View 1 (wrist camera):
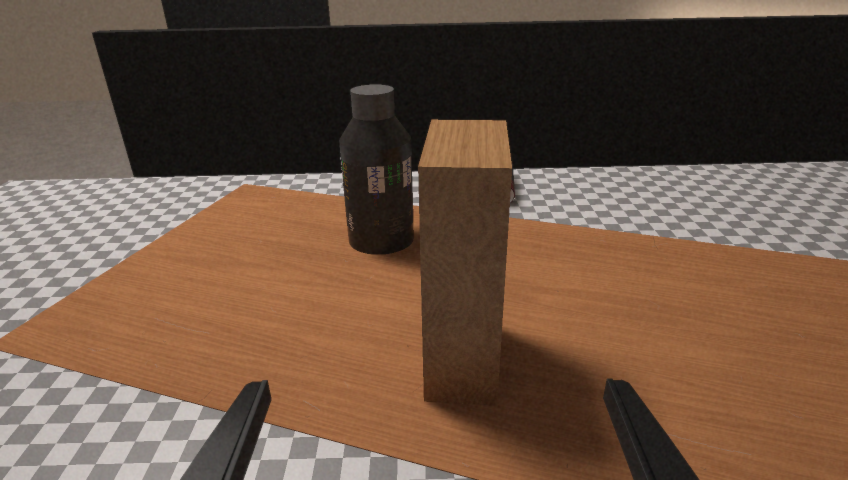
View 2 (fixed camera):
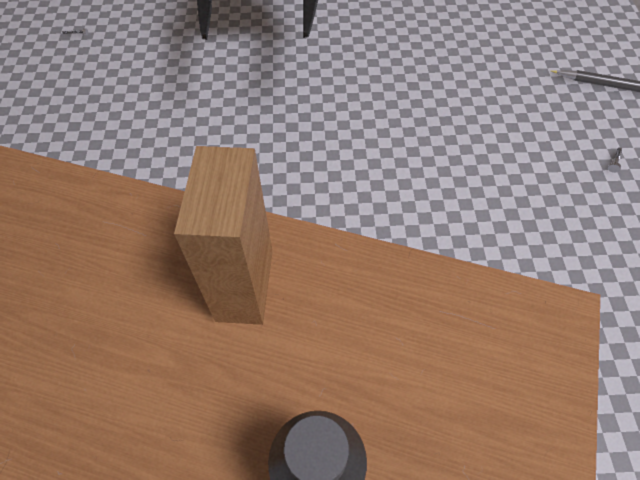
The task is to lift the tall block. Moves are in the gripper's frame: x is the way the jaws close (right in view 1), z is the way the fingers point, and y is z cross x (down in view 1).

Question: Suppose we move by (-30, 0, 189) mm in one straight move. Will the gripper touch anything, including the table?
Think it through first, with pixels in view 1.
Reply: Path of the gripper's tip: (436, 388) to (374, 121)
Height above the table: 114 mm to 114 mm
After 109 mm, a finger hits the tall block at (488, 177).
Answer: Yes

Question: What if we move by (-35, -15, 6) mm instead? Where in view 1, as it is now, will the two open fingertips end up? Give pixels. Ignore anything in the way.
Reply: (95, 311) and (430, 309)

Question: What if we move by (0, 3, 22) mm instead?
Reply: (295, 332) and (577, 330)

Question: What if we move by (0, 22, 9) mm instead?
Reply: (292, 430) and (578, 430)

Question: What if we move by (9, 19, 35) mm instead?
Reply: (347, 348) and (593, 346)

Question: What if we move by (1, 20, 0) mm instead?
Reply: (288, 457) and (595, 457)

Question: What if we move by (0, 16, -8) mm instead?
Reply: (272, 474) and (604, 474)

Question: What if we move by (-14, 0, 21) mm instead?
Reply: (235, 327) and (521, 325)
